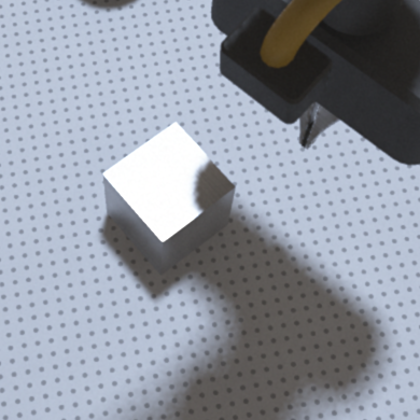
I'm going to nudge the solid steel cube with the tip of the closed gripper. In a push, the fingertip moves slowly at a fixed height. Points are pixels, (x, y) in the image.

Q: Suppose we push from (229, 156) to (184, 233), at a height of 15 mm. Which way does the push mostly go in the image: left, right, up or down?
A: down

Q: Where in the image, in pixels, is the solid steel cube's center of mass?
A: (168, 200)

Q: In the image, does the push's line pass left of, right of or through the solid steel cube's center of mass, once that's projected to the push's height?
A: Right of it

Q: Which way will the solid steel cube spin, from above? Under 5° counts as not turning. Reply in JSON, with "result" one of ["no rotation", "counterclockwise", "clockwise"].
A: {"result": "clockwise"}
